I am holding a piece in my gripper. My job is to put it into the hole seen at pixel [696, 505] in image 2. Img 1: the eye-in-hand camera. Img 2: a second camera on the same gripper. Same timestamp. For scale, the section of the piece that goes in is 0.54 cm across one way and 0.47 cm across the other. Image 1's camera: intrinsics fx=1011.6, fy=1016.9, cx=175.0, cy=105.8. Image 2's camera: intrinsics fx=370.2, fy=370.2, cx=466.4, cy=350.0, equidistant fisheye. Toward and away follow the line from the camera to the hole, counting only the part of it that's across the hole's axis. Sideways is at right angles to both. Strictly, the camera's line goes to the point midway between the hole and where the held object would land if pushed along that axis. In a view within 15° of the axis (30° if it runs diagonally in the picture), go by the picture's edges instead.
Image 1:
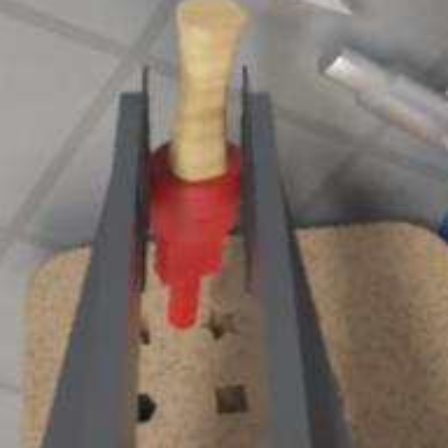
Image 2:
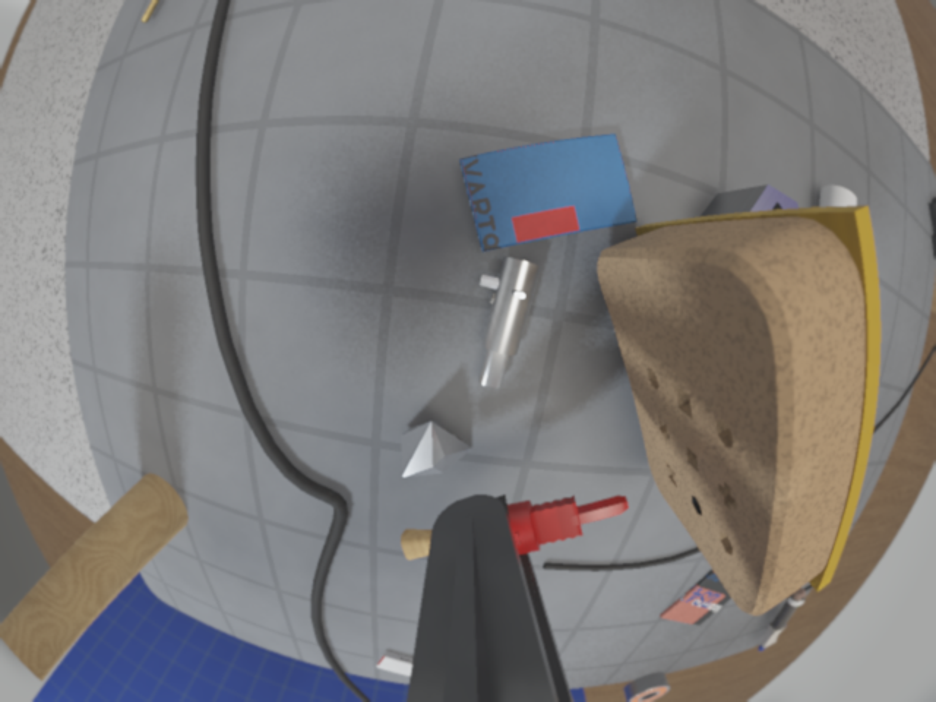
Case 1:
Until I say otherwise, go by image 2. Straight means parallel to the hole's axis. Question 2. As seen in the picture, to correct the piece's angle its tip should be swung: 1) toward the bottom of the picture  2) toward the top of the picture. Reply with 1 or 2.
2

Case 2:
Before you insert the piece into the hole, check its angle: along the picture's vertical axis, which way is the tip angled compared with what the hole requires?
Down

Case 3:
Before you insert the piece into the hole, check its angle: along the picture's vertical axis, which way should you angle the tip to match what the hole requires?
Up

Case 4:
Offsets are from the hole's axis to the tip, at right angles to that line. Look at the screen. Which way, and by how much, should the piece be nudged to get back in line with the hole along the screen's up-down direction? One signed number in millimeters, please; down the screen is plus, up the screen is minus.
+9 mm

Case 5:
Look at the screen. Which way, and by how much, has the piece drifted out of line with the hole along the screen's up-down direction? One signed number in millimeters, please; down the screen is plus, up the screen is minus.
-9 mm

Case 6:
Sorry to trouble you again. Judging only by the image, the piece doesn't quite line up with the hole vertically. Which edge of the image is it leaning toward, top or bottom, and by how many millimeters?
Top, 9 mm
